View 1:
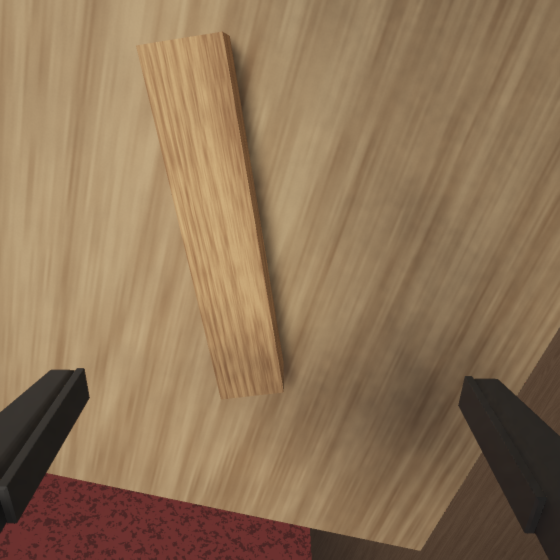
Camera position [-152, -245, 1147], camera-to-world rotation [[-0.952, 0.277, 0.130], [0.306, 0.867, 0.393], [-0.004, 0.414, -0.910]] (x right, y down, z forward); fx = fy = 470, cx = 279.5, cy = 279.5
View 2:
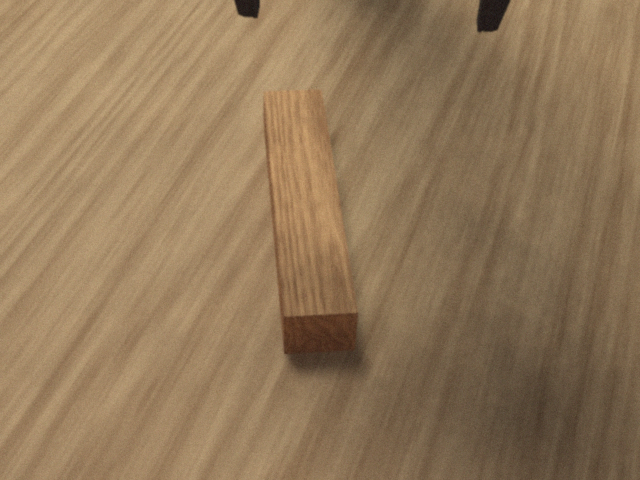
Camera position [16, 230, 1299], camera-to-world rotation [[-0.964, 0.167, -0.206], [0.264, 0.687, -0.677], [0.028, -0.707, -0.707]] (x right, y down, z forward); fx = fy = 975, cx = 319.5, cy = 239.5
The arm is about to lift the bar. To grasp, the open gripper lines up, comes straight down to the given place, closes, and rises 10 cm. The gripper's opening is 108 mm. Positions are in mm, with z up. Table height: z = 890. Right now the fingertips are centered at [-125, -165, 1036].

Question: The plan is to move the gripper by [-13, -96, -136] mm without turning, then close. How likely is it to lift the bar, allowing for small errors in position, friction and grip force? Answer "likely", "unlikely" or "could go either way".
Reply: could go either way
